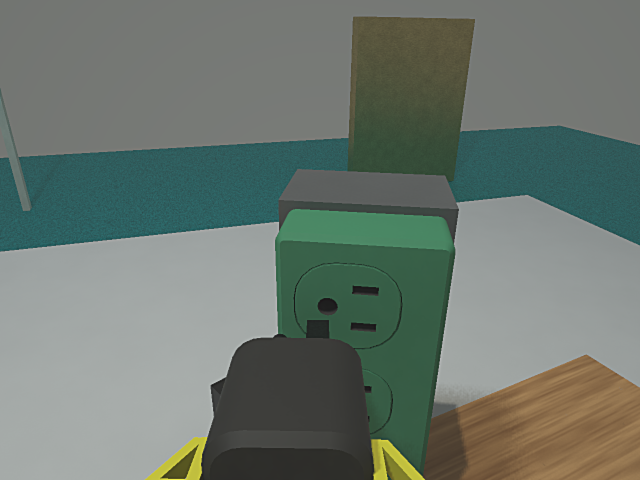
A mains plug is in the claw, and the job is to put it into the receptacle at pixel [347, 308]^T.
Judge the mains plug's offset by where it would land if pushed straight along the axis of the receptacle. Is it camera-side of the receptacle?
No.
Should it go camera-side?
Yes.
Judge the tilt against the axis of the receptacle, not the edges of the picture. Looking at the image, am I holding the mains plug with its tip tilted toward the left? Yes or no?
Yes
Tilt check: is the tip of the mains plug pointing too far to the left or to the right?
left
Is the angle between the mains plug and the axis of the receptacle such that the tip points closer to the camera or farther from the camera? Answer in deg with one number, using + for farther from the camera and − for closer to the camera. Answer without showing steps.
4
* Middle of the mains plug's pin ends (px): (300, 340)
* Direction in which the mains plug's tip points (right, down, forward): [0.00, -0.37, 0.93]
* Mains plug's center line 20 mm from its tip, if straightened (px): (287, 386)
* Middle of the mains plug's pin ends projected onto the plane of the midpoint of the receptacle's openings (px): (304, 325)
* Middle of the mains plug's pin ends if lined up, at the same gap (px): (345, 322)
